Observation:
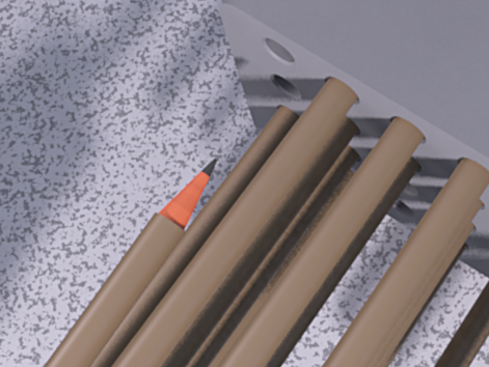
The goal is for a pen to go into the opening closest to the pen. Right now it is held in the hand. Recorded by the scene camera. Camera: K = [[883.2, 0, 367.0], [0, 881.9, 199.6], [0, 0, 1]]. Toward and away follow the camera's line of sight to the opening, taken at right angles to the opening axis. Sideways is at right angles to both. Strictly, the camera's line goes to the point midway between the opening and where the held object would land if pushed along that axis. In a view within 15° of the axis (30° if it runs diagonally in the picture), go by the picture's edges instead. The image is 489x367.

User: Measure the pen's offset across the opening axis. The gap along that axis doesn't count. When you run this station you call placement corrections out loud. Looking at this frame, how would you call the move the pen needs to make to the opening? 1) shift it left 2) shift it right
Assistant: 1
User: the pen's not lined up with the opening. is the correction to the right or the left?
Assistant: to the left
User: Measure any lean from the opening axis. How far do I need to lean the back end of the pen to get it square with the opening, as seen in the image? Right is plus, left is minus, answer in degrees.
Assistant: -2.1°
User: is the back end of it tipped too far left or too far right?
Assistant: right
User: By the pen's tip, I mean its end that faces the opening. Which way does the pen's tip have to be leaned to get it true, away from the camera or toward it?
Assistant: Away
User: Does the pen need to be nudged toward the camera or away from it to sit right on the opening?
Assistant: Away from it
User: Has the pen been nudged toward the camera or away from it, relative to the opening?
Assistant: Toward it
